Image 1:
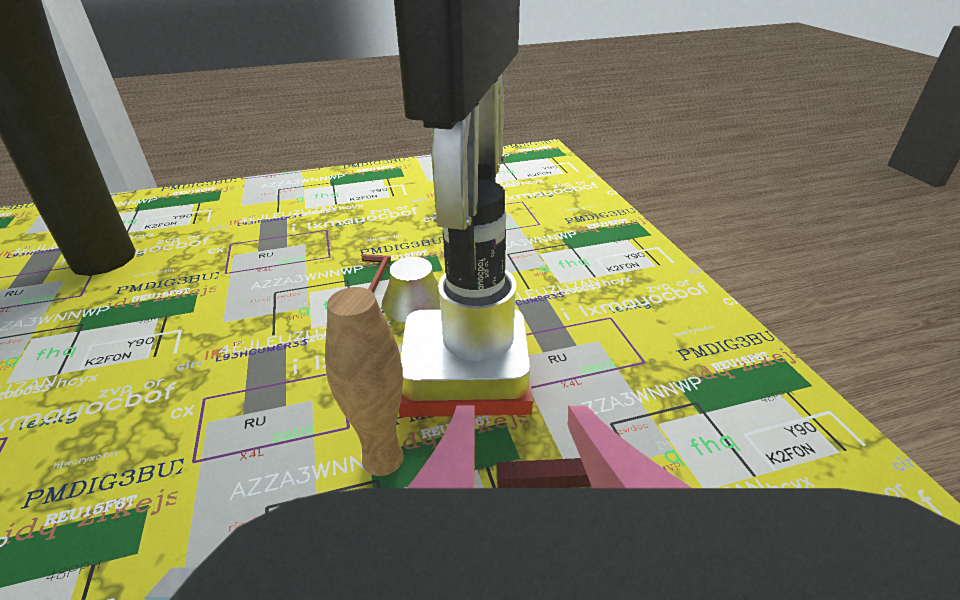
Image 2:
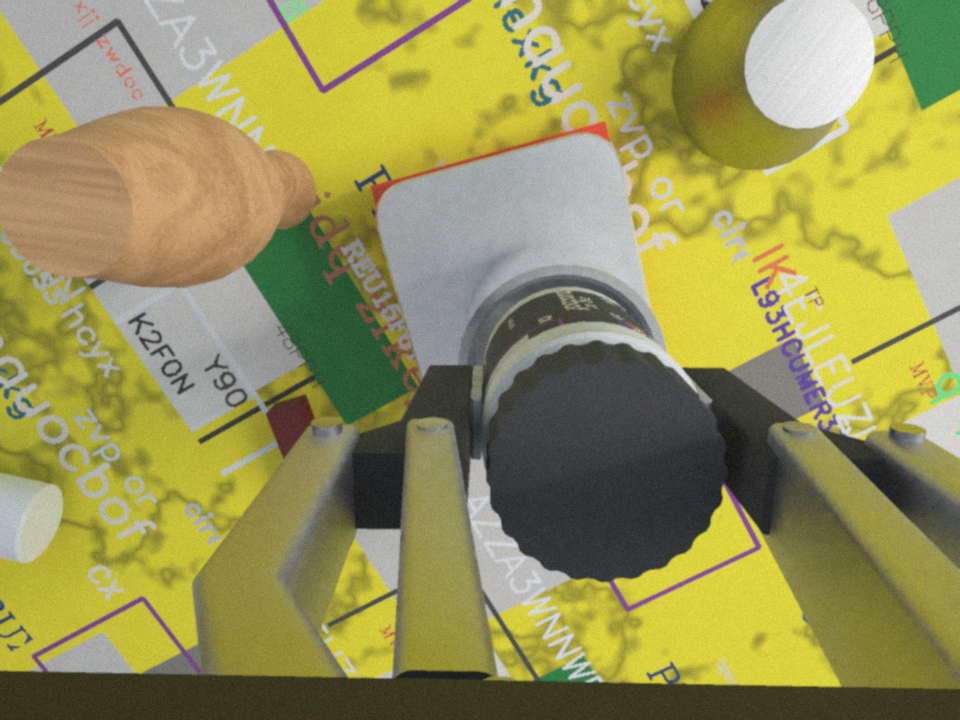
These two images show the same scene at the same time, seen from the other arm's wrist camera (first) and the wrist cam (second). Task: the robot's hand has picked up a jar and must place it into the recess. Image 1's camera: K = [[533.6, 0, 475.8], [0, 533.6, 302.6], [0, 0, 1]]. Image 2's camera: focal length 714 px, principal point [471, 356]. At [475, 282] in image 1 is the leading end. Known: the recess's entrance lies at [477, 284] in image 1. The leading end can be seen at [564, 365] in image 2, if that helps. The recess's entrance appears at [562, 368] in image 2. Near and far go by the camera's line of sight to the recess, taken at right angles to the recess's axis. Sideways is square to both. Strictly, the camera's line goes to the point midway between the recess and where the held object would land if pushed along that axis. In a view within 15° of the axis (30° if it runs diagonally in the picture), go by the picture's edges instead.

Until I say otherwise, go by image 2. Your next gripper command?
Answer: It's lined up and straight, so push it straight in.
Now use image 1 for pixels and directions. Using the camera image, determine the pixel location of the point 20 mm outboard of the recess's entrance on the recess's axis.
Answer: [476, 258]
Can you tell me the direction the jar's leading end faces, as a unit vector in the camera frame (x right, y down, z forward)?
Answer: [0.02, 0.79, 0.61]
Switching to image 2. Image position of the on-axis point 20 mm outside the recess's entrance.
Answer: [571, 394]
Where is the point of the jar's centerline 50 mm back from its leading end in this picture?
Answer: [593, 443]
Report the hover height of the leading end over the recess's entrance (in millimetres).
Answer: 1.4 mm
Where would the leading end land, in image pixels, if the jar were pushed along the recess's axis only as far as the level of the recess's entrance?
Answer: [563, 363]
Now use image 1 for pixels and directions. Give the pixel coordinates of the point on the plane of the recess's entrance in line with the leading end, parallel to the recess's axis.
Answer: [475, 283]
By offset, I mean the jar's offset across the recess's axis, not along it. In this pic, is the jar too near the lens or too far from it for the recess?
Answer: Too far
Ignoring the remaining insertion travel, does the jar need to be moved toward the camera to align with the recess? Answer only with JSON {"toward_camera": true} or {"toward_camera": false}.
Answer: {"toward_camera": true}
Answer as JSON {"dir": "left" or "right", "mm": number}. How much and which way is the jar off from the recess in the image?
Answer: {"dir": "left", "mm": 1.1}
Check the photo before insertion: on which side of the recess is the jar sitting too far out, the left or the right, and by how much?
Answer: The left, 1.1 mm
